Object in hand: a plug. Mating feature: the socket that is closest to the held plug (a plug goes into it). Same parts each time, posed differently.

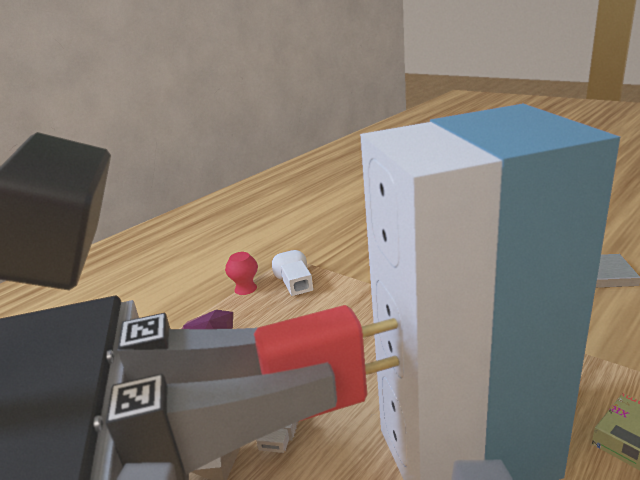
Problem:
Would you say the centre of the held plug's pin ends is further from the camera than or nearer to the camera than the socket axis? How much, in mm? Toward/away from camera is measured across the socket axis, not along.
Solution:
Nearer, 10.8 mm
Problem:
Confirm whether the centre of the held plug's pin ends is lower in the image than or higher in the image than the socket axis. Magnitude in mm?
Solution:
Lower, 5.9 mm
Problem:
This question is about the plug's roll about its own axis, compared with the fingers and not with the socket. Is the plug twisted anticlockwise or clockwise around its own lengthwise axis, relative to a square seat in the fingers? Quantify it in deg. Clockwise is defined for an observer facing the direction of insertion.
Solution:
0.0°
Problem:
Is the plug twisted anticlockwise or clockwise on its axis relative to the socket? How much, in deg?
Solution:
Clockwise, 0.9°
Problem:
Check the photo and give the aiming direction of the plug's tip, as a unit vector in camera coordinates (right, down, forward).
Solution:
[0.95, -0.22, 0.21]

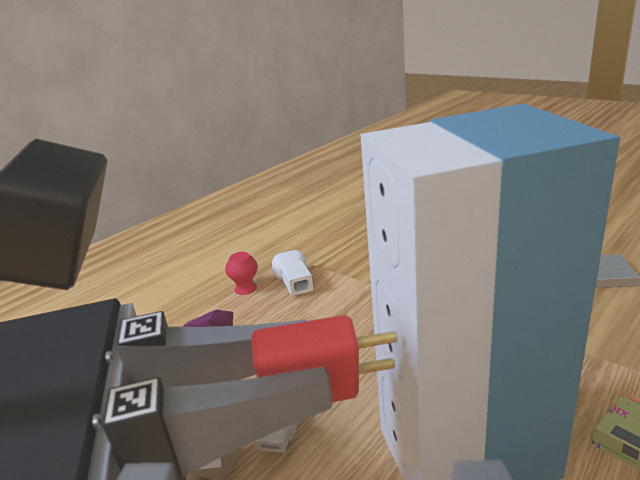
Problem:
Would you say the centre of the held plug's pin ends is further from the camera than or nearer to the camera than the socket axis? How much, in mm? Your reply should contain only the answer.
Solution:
Nearer, 10.9 mm
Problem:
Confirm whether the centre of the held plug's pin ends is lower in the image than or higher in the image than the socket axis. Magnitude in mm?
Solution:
Lower, 8.8 mm
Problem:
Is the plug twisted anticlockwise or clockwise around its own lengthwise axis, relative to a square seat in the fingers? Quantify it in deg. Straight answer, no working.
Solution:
Clockwise, 18.0°
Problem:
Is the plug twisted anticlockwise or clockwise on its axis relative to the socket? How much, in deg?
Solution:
Clockwise, 18.0°
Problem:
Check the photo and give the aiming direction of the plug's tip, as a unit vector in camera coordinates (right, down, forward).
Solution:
[0.98, -0.15, 0.08]

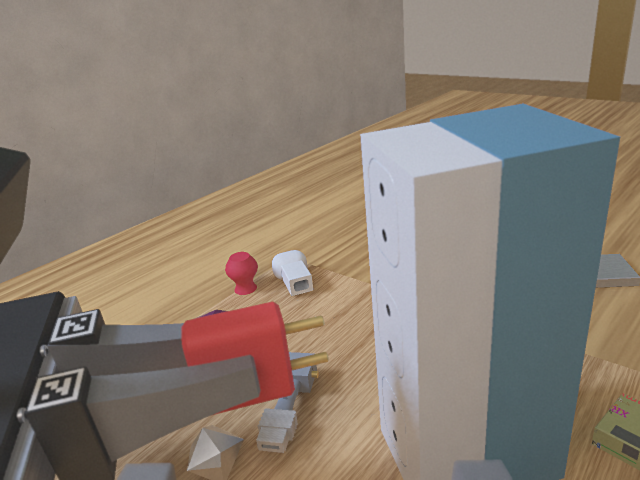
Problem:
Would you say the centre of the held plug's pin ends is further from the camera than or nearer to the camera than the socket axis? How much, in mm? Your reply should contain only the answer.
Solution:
Nearer, 1.7 mm
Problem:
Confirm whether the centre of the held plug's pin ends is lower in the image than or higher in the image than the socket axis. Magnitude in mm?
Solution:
Higher, 2.0 mm
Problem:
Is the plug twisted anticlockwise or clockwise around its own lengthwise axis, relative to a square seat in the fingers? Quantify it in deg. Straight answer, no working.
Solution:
0.0°
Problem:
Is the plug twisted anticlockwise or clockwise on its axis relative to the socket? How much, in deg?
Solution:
Clockwise, 1.8°
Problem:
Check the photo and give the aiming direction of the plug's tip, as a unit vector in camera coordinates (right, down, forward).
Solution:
[0.97, -0.20, 0.16]

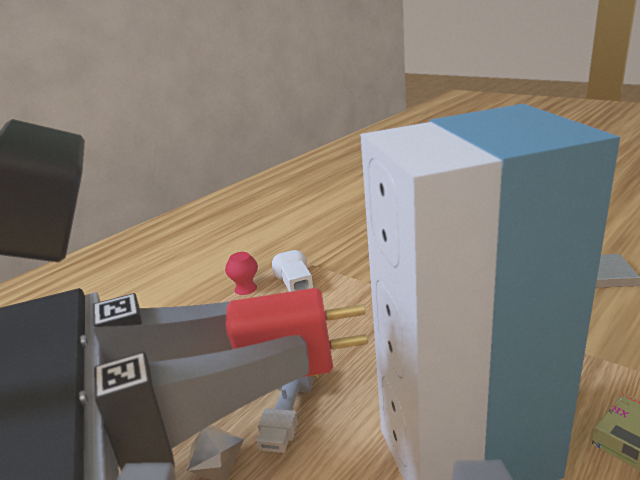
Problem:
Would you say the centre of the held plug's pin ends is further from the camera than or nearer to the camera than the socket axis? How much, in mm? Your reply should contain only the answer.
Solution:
Nearer, 3.2 mm
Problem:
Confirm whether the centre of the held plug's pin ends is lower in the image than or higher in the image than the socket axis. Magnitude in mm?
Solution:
Higher, 3.9 mm
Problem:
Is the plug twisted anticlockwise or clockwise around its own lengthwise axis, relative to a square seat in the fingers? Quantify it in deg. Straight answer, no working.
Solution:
Clockwise, 12.8°
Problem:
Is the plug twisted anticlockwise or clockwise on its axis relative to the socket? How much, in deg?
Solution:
Clockwise, 13.3°
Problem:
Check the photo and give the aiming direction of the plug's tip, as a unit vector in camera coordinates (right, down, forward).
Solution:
[0.99, -0.15, 0.01]
